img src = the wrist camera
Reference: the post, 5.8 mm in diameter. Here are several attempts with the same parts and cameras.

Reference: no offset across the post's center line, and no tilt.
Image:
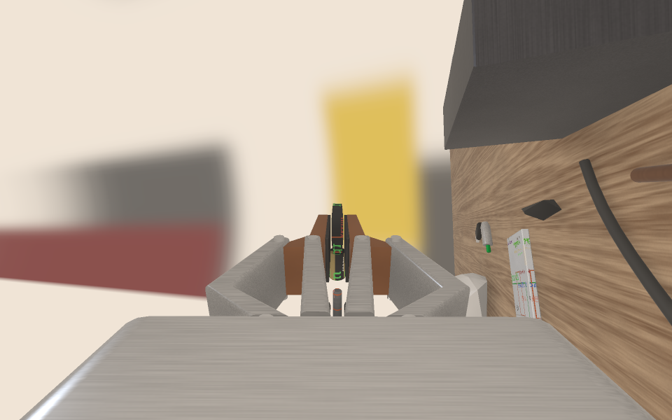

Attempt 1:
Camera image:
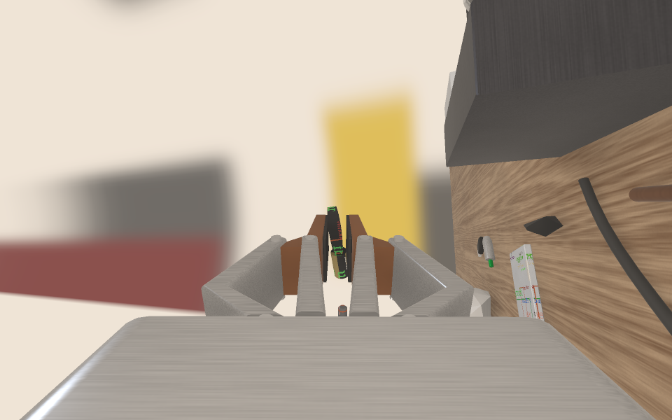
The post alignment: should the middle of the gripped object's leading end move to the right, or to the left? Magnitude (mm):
0 mm
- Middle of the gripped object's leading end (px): (342, 273)
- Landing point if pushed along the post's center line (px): (342, 301)

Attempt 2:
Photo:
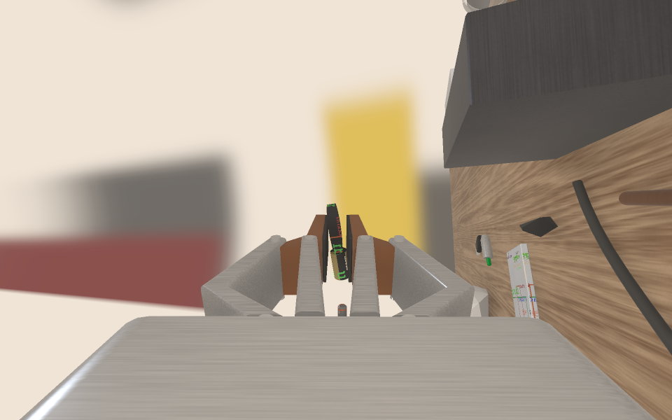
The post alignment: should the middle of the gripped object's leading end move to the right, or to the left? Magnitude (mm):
0 mm
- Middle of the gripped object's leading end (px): (342, 276)
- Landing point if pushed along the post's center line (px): (342, 307)
